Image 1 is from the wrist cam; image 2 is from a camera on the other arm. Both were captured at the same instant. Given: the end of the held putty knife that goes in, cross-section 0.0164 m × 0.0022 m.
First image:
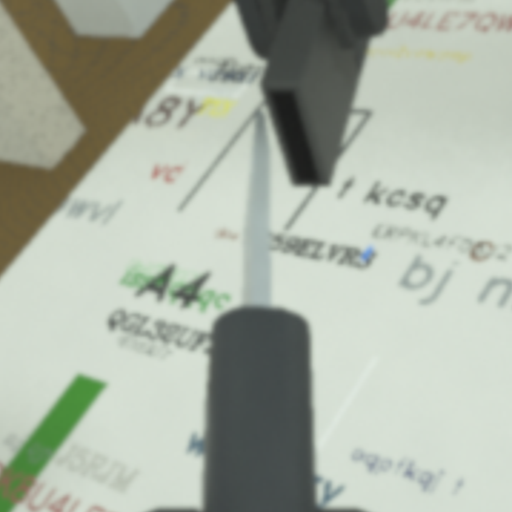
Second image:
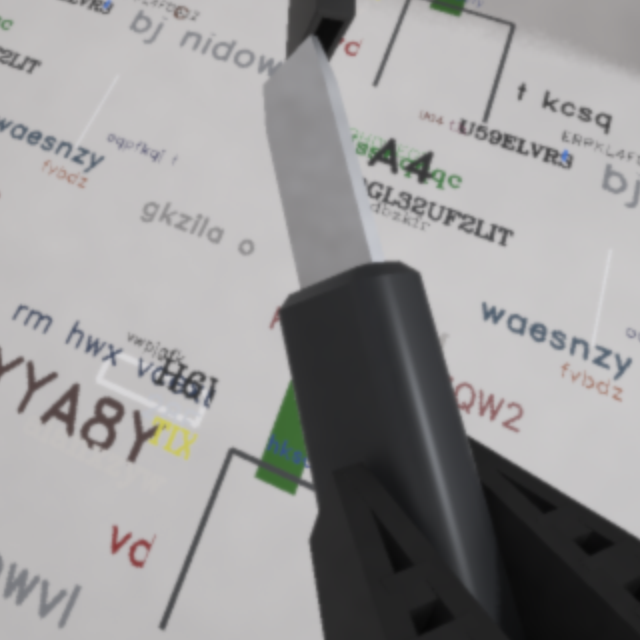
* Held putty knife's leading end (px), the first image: (255, 151)
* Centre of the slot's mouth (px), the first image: (295, 139)
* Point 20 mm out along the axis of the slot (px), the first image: (260, 253)
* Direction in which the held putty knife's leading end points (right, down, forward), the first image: [0.00, -0.78, 0.62]
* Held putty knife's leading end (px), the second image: (287, 61)
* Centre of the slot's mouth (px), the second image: (316, 52)
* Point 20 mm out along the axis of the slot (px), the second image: (311, 167)
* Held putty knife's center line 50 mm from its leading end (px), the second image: (368, 394)
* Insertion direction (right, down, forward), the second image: [0.08, -0.94, 0.32]
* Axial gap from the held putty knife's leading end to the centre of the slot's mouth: 3.2 mm
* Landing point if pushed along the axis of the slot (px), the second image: (288, 44)
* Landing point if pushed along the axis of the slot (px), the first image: (261, 134)

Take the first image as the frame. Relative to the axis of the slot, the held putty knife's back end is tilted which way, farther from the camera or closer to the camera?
Closer

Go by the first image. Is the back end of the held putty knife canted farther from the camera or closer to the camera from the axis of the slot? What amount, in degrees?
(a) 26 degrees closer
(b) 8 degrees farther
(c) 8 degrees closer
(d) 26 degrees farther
c

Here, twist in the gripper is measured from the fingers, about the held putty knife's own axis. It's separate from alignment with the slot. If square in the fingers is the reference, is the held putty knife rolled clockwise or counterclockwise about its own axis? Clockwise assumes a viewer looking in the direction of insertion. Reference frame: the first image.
Clockwise

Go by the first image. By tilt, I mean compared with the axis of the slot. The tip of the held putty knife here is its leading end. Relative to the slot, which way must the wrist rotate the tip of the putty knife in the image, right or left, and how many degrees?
Right, 13 degrees

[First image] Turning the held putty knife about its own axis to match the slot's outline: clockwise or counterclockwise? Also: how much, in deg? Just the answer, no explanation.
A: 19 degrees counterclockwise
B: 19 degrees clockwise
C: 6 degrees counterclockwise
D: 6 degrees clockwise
A

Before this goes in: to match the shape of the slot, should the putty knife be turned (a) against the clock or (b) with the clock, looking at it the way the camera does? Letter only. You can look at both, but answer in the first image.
a

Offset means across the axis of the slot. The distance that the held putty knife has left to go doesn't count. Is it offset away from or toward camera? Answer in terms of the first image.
Away

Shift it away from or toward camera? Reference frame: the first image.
Toward

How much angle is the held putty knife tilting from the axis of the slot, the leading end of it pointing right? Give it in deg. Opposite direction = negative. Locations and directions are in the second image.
-15

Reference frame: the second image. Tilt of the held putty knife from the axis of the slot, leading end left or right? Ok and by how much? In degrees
Left, 15 degrees
